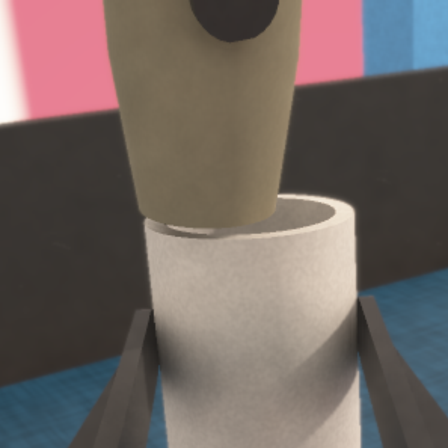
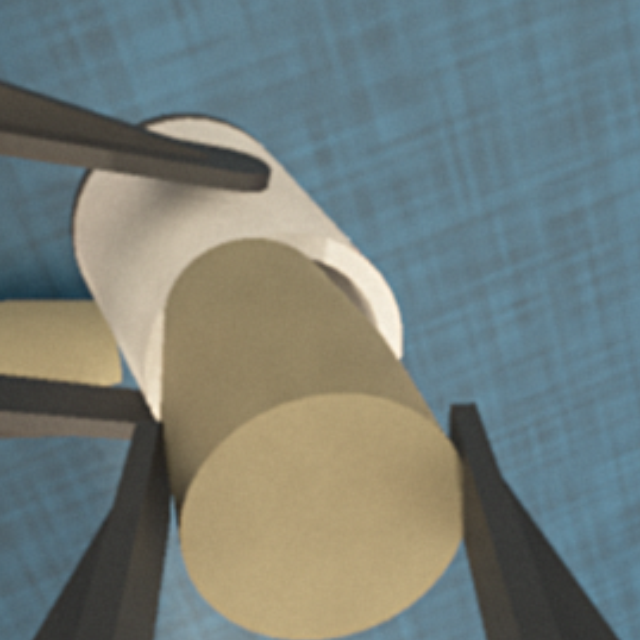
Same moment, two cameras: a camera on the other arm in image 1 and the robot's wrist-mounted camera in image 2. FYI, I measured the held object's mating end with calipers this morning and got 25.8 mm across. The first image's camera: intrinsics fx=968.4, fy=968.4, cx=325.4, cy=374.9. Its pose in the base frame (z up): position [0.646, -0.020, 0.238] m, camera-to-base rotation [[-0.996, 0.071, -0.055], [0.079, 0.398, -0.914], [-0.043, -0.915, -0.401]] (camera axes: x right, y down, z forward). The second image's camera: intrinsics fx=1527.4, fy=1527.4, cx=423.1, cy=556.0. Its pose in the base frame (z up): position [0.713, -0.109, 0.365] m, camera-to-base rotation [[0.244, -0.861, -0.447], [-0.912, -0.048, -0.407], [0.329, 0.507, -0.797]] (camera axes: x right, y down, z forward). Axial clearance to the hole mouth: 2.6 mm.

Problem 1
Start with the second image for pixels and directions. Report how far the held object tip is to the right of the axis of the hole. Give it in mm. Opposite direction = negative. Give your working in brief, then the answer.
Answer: Tip at (249, 318), hole at (277, 360)
Gap along the axis ≈ 2.6 mm
Pushed straight in, it lands at (243, 309)
Its miss has a component of 30.2 px left
Scale that way ≈ 8.29 px/mm
Offset = 30.2 / 8.29 = 3.6 mm
Final answer: -3.6
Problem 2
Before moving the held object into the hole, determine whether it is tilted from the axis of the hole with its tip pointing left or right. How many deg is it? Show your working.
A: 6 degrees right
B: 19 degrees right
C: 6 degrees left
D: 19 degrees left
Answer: Tip at (249, 318)
30 mm back along its center line: (300, 451)
If it were straight, that would be at (332, 436)
The difference has a component of 32.6 px left
At about 9.74 px/mm, that's 32.6 / 9.74 = 3.3 mm
Its tail end leans asin(3.3 / 30) = 6° that way, so its tip points right
Final answer: A
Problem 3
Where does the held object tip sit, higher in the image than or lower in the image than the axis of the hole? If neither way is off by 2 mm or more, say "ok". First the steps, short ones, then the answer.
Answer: Tip at (249, 318), hole at (277, 360)
Gap along the axis ≈ 2.6 mm
Pushed straight in, it lands at (243, 309)
Its miss has a component of 55.7 px toward the top of the picture
Scale that way ≈ 7.77 px/mm
Offset = 55.7 / 7.77 = 7.2 mm
Final answer: Higher
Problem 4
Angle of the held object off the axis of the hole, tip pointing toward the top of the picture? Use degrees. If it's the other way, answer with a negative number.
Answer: 2
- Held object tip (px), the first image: (207, 207)
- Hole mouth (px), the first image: (249, 214)
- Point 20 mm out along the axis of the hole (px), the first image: (240, 77)
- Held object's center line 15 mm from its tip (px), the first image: (205, 102)
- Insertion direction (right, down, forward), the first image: [0.04, 0.93, 0.36]
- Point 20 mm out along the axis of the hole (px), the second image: (329, 436)
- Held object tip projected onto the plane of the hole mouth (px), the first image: (209, 224)
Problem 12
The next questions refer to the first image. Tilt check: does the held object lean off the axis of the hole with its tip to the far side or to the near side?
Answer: Far side
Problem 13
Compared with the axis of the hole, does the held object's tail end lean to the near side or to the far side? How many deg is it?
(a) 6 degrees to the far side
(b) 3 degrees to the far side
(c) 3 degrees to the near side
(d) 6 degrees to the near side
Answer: d
